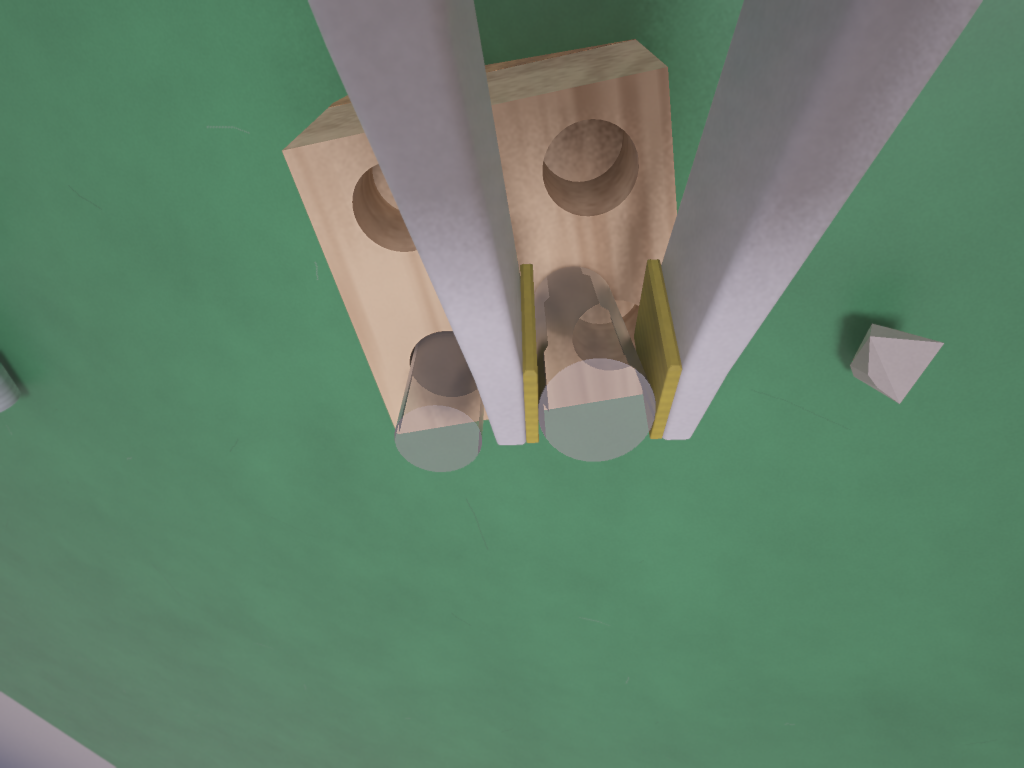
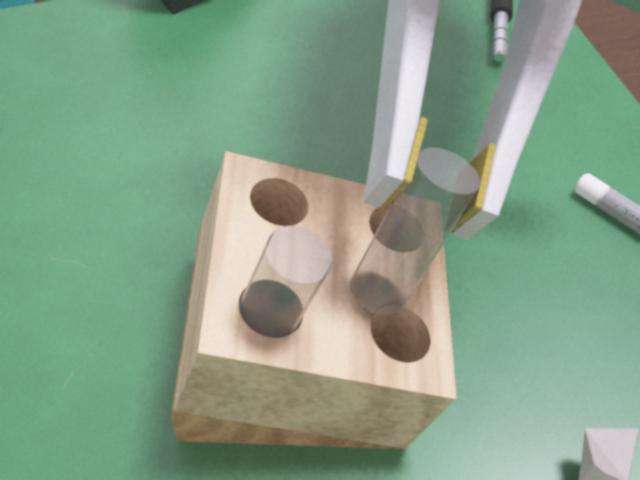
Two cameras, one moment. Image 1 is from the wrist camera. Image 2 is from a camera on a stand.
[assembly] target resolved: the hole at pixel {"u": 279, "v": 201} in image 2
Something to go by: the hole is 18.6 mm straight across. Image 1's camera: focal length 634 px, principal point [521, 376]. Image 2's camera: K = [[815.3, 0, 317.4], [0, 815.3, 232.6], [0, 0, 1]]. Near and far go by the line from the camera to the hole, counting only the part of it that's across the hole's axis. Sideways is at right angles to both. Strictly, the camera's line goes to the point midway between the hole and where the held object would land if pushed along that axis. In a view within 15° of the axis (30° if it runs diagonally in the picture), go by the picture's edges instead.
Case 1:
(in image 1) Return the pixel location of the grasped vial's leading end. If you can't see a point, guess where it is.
[572, 304]

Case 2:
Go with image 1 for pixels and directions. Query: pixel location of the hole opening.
[399, 208]

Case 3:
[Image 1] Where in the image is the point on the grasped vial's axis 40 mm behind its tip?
[591, 386]

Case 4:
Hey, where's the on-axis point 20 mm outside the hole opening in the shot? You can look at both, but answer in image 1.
[382, 249]

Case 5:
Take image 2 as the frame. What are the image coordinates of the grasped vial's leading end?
[376, 294]

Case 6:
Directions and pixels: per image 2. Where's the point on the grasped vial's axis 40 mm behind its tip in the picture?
[434, 194]

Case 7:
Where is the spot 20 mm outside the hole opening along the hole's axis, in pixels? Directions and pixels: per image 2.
[298, 158]

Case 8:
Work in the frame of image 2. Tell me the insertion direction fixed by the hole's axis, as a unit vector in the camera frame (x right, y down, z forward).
[-0.31, 0.58, 0.76]

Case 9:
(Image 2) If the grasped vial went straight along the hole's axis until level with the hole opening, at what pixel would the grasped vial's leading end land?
[374, 296]

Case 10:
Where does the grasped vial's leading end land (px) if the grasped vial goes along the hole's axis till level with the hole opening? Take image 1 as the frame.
[572, 301]

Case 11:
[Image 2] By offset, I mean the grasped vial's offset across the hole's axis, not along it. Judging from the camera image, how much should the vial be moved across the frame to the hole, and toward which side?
39 mm toward the left

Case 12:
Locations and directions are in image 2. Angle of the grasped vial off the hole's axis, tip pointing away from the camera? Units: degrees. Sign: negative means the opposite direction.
-9.0

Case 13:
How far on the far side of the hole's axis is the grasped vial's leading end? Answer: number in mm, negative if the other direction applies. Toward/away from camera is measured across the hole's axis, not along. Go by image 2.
-14

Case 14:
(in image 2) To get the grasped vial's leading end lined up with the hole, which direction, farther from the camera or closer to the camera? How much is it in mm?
farther, 14 mm
